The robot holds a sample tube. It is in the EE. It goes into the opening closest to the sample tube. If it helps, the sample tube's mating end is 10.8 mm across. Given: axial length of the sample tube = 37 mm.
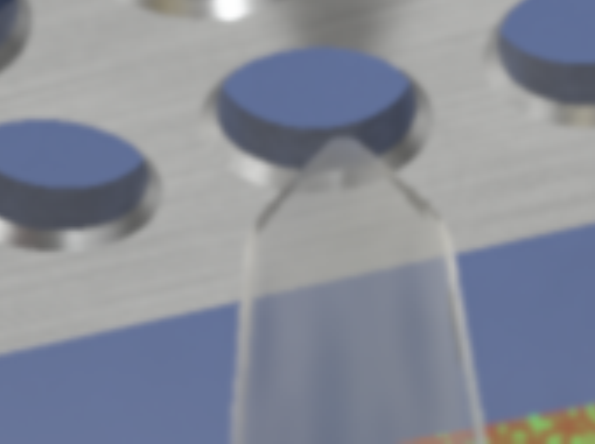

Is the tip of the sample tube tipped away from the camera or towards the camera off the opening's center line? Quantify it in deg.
Away, 24 degrees
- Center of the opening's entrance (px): (316, 123)
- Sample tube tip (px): (343, 158)
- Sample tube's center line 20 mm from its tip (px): (356, 419)
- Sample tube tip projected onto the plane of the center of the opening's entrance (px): (342, 132)
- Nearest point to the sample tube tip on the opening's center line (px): (317, 150)
